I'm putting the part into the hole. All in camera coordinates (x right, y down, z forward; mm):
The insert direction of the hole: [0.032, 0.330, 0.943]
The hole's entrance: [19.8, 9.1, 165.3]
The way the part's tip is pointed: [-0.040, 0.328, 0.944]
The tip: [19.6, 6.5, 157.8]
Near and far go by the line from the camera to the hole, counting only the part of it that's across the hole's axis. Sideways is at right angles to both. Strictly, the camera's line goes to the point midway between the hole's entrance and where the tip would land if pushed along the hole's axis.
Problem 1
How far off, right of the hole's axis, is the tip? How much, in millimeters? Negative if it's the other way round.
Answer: 0.1
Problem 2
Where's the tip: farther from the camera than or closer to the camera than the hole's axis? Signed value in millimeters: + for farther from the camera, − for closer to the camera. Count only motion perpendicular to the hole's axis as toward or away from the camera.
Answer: 0.0
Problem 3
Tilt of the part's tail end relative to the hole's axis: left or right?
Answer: right
